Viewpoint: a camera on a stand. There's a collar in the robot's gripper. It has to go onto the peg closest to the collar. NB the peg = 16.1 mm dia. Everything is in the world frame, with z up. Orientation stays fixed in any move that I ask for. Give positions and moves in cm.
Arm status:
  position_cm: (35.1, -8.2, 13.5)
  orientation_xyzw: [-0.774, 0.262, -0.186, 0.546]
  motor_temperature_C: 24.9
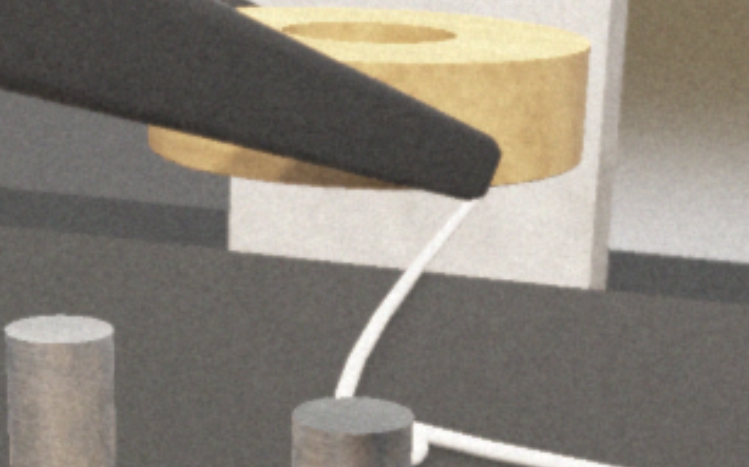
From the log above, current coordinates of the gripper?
(35.1, -8.2, 13.5)
